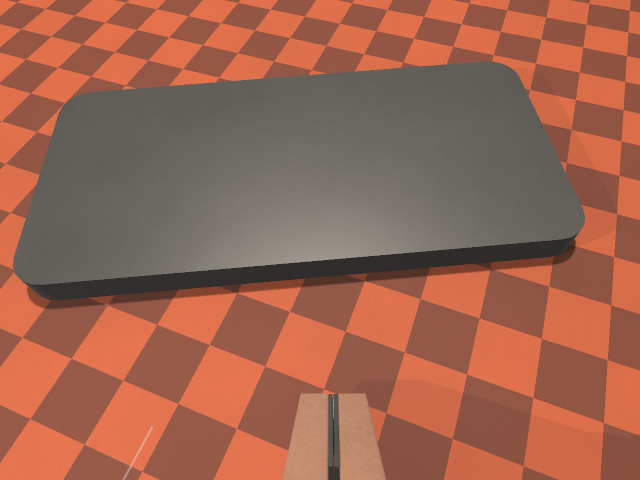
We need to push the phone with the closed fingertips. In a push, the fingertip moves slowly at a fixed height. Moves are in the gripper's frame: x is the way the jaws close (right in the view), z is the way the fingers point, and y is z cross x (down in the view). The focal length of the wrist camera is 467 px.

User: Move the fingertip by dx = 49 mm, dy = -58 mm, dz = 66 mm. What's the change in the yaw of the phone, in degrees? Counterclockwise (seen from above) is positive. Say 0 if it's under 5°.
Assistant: 32

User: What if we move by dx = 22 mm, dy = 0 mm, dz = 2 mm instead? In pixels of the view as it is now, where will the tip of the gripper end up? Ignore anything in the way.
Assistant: [438, 411]
